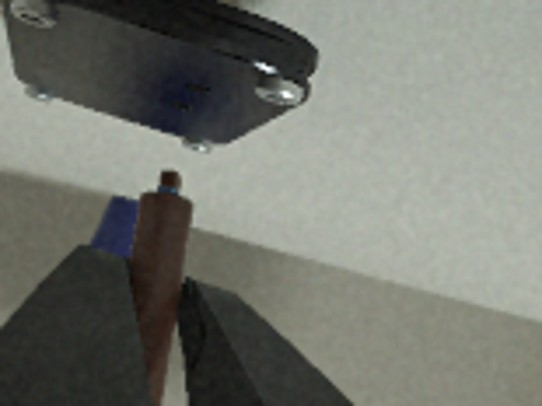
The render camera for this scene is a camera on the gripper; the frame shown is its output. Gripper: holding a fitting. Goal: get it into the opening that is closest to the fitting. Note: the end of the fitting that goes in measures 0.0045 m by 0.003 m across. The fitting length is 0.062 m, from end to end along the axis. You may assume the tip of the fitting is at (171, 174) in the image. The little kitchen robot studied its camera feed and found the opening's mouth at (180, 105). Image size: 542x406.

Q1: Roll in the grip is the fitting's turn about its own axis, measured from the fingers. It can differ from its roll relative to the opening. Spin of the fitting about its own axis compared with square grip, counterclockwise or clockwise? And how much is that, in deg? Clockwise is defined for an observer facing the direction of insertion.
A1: Unclear from this view: probably between 19 degrees counterclockwise and 78 degrees counterclockwise. I'd look again from closer, or from another side.
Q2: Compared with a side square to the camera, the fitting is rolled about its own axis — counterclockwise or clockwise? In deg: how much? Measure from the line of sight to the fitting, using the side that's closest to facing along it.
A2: Can't tell exactly from this view: probably between 15 degrees clockwise and 45 degrees counterclockwise. I'd look again from closer, or from another side.
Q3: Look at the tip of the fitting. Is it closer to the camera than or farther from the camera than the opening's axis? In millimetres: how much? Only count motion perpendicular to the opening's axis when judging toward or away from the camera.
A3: Can't tell exactly from this view: probably between 5.0 mm closer and 8.0 mm farther. A closer look or another angle would help.
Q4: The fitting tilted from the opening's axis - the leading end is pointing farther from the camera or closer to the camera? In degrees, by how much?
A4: Farther, 11 degrees
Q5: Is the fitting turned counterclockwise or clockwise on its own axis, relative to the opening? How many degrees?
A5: Can't tell exactly from this view: probably between 20 degrees counterclockwise and 79 degrees counterclockwise. A closer look or another angle would help.
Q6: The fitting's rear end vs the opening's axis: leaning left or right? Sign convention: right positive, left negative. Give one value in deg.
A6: 7
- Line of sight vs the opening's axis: 79 degrees
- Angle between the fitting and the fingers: 64 degrees
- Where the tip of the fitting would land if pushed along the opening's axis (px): (192, 106)
